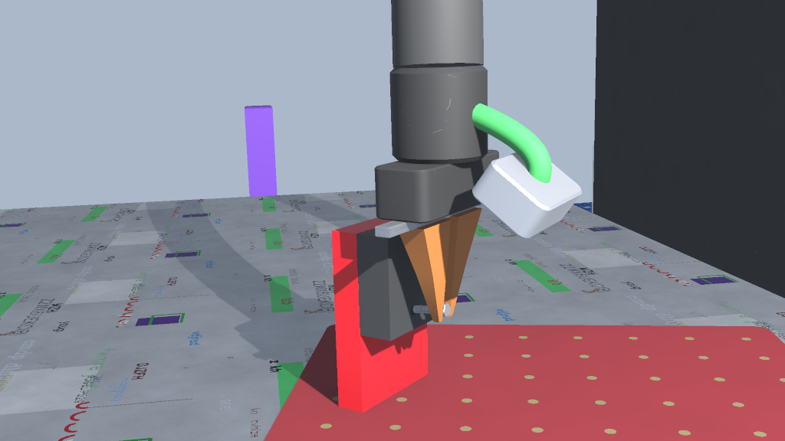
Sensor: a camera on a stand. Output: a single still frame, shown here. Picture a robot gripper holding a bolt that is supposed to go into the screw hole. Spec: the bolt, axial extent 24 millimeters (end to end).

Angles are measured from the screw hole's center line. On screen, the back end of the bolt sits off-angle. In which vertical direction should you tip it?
Down

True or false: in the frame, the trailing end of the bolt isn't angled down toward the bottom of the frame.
True

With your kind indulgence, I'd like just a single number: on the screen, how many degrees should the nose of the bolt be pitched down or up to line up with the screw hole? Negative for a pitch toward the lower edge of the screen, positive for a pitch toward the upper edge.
+7°

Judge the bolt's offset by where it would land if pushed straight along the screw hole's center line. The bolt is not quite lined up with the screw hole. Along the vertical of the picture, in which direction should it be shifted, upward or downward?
Downward

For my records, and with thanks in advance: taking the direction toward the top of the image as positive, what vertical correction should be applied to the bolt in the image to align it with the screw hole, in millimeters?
-1.4 mm

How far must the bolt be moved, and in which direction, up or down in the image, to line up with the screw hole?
1.4 mm down
